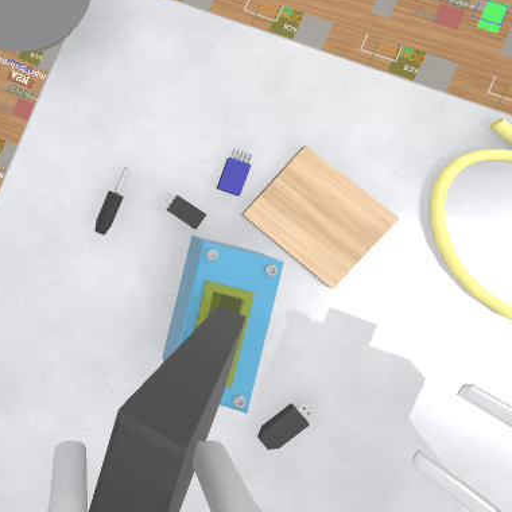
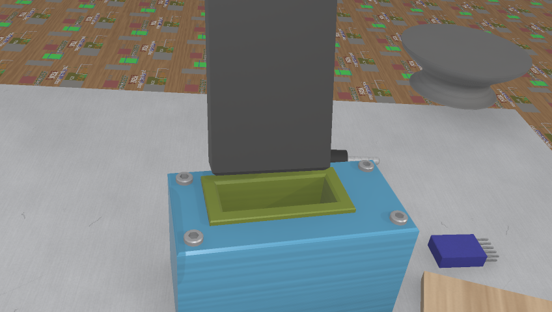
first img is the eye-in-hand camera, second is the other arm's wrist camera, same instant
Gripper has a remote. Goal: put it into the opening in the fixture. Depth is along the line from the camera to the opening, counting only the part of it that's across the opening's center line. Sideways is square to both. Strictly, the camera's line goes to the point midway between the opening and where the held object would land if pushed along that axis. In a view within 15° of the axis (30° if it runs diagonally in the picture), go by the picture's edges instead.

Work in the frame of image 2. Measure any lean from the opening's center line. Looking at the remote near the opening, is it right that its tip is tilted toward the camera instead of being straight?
Yes
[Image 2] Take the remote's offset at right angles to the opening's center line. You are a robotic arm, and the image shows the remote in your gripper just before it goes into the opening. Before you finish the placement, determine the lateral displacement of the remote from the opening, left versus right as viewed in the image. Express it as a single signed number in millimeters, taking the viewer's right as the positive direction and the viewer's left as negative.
-3.7 mm
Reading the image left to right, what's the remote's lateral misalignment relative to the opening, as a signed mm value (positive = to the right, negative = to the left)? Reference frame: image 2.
-3.7 mm
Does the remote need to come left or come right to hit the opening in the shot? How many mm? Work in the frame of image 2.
Right, 3.7 mm
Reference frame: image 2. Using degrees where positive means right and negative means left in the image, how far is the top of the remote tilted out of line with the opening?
-5°
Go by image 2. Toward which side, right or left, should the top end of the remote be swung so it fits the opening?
right
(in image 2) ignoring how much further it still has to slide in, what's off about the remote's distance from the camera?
it's too close
